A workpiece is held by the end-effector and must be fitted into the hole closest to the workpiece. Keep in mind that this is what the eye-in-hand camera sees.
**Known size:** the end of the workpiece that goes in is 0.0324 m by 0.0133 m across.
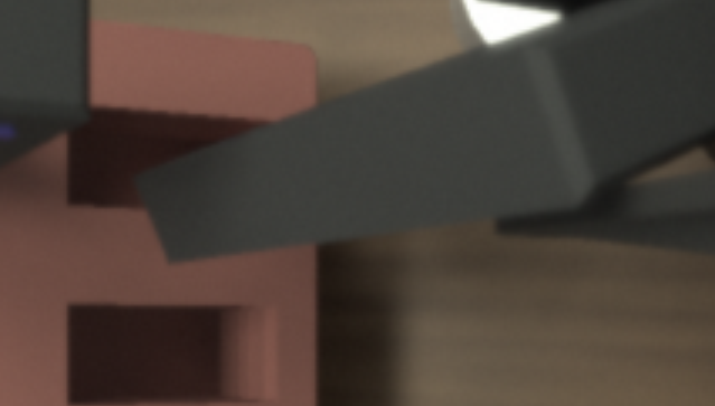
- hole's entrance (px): (175, 161)
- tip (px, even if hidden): (245, 181)
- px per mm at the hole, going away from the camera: 5.9
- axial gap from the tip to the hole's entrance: 21.7 mm
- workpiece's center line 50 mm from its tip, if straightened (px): (410, 135)
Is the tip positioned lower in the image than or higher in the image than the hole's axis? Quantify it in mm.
lower, 6.1 mm
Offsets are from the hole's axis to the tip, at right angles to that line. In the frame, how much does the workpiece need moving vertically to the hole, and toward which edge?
6.1 mm, toward the top edge
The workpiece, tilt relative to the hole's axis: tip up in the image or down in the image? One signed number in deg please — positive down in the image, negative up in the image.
0
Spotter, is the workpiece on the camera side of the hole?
No
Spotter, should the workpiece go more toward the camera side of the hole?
Yes
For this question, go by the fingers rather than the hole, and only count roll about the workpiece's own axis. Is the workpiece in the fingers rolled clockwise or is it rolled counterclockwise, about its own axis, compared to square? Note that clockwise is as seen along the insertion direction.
counterclockwise
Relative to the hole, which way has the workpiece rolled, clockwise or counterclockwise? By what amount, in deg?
counterclockwise, 24°
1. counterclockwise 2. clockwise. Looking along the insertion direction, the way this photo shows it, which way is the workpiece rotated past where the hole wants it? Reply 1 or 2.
1
